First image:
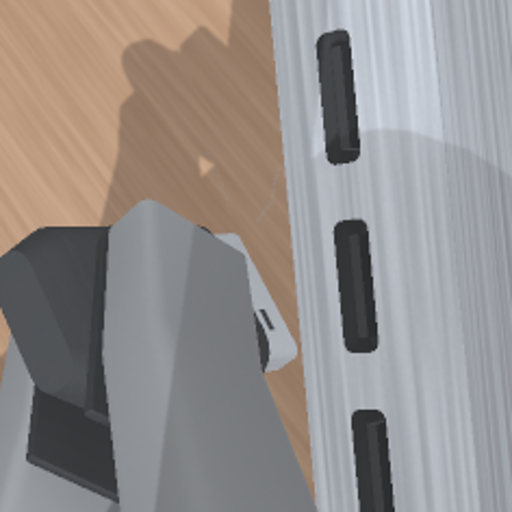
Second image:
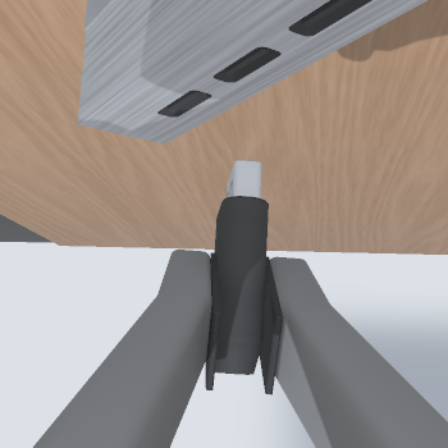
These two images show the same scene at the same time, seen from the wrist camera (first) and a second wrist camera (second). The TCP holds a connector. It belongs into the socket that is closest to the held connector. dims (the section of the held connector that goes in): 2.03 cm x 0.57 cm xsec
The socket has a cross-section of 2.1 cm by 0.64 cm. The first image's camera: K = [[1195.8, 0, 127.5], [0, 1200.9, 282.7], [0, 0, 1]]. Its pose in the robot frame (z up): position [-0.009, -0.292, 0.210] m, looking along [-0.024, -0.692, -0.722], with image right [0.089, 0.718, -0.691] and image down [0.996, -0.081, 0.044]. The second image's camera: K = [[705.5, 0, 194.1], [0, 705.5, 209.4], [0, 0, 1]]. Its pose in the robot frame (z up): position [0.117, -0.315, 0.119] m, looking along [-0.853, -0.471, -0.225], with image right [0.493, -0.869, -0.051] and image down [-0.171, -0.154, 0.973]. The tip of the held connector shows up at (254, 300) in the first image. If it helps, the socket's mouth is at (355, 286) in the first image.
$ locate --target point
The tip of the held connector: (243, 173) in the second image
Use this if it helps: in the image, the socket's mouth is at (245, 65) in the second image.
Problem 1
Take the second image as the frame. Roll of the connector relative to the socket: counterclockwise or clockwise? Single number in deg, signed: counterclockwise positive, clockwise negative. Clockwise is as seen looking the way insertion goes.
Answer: 27

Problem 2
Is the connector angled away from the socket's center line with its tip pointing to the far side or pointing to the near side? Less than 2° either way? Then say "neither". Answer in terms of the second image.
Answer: neither

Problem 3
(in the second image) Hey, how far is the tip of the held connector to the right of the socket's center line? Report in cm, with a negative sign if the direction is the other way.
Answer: 0.04

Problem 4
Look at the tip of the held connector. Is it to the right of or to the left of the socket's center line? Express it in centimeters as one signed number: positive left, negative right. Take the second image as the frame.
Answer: -0.04

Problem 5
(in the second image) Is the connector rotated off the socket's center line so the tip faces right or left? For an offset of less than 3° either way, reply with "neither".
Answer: neither

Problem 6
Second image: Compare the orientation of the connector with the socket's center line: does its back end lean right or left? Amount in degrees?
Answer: 1° left

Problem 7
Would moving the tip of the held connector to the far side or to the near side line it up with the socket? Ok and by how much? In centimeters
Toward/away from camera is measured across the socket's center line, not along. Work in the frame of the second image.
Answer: 0.08 cm to the far side

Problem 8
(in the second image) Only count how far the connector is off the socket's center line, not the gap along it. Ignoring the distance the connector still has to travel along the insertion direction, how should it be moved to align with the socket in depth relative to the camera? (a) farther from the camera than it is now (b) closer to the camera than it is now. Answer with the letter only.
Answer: a

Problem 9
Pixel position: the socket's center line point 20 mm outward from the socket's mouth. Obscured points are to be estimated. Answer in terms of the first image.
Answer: (279, 292)

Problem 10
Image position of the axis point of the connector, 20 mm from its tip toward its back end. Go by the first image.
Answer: (162, 309)

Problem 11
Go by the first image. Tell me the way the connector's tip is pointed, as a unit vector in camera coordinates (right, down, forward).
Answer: [0.68, -0.04, 0.74]

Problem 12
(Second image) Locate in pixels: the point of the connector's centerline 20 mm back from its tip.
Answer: (238, 263)

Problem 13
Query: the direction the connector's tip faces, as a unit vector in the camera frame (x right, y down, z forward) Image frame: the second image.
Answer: [0.07, -0.97, 0.23]

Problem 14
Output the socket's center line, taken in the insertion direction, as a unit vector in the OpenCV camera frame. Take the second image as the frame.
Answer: [0.05, -0.97, 0.22]

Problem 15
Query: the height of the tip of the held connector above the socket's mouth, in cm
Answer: 2.60

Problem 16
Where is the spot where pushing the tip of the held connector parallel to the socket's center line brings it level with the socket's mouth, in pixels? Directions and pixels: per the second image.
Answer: (247, 64)

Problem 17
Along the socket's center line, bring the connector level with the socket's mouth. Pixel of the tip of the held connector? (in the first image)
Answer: (356, 291)

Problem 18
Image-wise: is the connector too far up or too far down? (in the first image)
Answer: Too far down

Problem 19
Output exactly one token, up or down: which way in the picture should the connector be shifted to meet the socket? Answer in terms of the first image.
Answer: up
